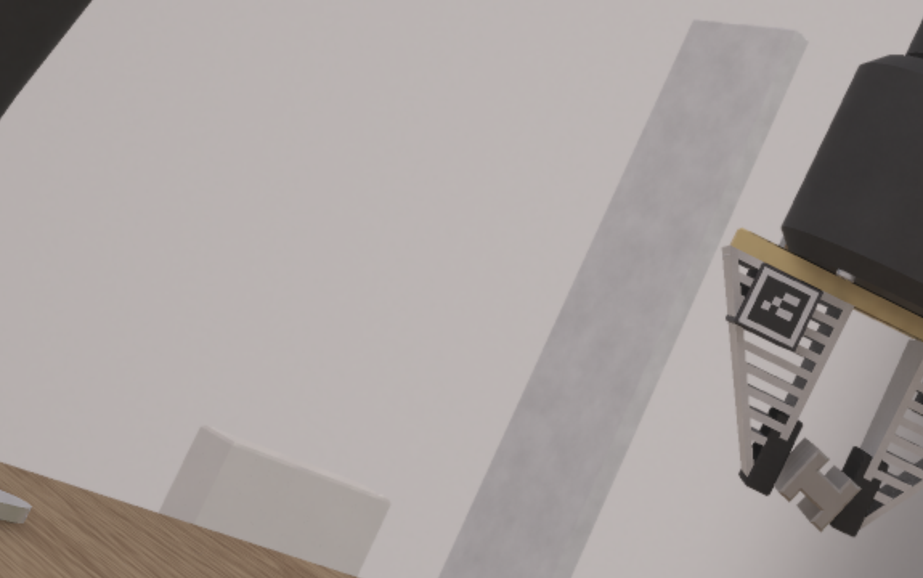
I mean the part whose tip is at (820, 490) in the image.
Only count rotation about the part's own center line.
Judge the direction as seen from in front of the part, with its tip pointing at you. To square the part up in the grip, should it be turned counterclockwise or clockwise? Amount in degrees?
counterclockwise, 17.5°
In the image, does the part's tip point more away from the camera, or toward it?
toward
